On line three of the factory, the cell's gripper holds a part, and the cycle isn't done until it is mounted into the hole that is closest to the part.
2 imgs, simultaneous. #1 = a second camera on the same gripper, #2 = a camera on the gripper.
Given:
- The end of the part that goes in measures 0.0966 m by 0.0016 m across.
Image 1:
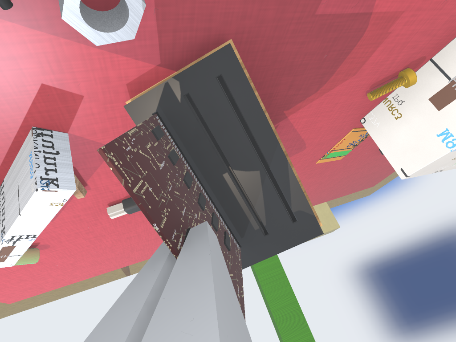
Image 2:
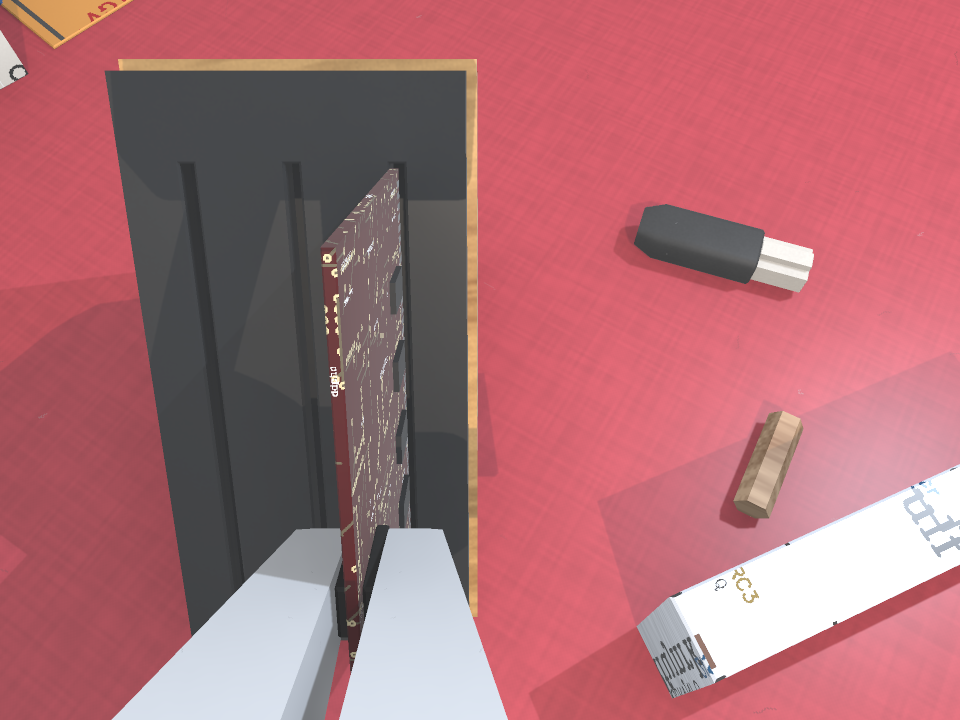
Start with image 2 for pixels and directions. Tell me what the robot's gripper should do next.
It's lined up and straight, so slide it straight in.
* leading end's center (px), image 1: (201, 187)
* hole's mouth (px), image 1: (200, 186)
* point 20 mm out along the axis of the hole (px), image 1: (197, 201)
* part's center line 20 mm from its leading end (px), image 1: (197, 203)
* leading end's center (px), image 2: (402, 409)
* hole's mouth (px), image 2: (405, 404)
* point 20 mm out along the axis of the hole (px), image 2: (395, 448)
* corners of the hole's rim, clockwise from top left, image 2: (390, 172), (404, 172), (417, 595), (406, 595)
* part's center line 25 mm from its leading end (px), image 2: (390, 467)
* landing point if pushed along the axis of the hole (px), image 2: (404, 404)
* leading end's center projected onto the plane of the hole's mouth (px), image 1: (201, 186)
